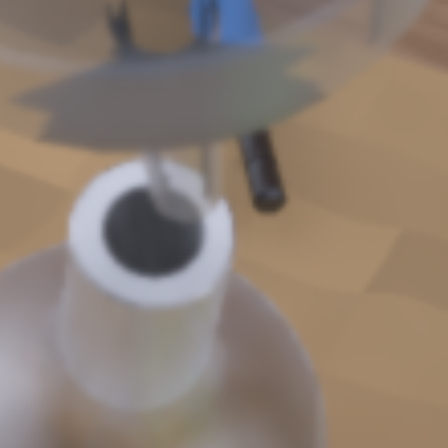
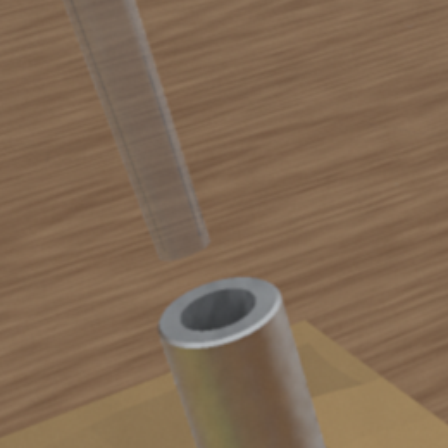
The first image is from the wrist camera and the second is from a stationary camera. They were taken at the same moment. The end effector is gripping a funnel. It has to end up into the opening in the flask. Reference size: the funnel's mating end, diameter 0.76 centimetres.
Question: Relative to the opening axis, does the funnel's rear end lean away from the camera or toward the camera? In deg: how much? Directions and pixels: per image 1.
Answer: toward, 8°
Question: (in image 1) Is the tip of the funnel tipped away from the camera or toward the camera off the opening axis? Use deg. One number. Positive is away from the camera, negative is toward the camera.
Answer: 8
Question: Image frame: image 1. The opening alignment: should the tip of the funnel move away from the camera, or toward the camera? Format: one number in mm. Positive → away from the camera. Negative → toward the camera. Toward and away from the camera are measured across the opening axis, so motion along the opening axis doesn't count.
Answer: 0.1
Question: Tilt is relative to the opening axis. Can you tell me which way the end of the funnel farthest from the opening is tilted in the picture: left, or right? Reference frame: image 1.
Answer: Left
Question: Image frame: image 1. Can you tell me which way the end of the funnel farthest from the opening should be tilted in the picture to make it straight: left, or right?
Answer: Right
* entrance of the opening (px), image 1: (153, 230)
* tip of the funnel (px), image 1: (186, 187)
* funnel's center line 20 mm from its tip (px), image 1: (174, 95)
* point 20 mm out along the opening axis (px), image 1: (171, 122)
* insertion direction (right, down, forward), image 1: [-0.13, 0.49, 0.86]
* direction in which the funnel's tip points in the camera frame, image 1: [0.00, 0.39, 0.92]
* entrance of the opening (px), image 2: (217, 309)
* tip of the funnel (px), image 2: (184, 249)
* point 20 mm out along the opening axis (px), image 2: (170, 159)
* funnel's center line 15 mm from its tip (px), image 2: (142, 126)
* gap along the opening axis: 9.5 mm
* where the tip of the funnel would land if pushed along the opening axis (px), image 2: (206, 319)
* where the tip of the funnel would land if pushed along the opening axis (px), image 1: (177, 236)
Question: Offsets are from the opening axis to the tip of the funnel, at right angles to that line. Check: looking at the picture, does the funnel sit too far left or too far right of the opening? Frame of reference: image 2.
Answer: Too far left
